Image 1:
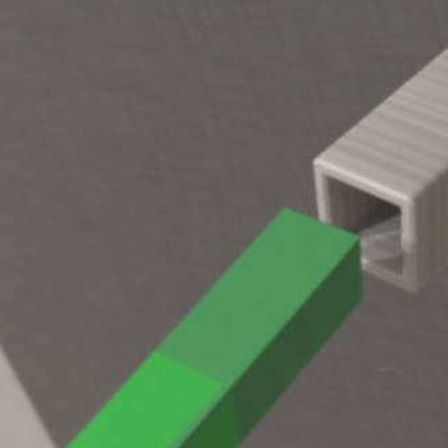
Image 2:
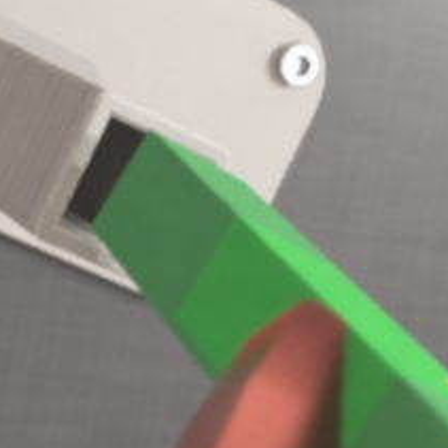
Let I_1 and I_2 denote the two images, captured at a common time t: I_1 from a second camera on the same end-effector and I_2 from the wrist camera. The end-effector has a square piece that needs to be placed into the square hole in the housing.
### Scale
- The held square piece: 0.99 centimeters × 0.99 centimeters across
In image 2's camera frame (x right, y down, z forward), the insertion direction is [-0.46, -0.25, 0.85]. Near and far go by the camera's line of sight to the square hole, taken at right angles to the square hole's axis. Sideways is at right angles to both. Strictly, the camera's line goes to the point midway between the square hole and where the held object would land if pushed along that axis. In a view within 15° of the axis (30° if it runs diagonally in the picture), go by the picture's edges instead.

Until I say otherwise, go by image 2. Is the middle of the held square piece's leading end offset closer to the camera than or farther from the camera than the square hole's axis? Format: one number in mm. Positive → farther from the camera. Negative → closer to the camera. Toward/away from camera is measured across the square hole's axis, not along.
0
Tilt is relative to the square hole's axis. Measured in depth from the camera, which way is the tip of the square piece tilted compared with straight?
Away from the camera
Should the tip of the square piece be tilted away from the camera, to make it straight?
No
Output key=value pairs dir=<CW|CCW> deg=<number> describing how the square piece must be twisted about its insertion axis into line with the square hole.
dir=CCW deg=3
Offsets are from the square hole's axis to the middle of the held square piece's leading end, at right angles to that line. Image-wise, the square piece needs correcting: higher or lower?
Lower
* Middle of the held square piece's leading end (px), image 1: (327, 249)
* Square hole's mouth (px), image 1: (363, 228)
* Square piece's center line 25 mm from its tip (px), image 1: (197, 398)
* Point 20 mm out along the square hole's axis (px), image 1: (246, 330)
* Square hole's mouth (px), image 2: (136, 194)
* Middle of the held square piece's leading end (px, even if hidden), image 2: (165, 202)
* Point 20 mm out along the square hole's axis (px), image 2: (223, 247)
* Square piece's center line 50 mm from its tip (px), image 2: (375, 428)
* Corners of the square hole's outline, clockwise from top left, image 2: (111, 115), (211, 164), (159, 270), (58, 225)
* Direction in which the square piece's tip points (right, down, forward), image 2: [-0.37, -0.33, 0.87]
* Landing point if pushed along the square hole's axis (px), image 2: (143, 189)
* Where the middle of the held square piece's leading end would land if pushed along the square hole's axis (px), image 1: (358, 222)
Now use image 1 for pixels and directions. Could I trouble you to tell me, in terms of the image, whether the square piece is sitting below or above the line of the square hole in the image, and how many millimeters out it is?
Above, 1 mm
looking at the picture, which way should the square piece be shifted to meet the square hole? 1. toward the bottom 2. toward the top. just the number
1
